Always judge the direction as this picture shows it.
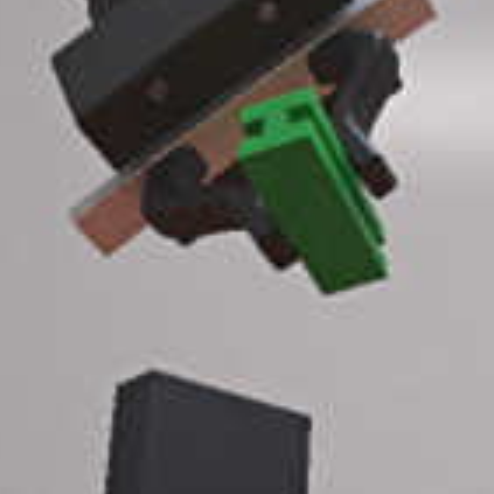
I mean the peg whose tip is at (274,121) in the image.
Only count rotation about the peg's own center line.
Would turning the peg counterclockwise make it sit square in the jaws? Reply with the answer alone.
Yes
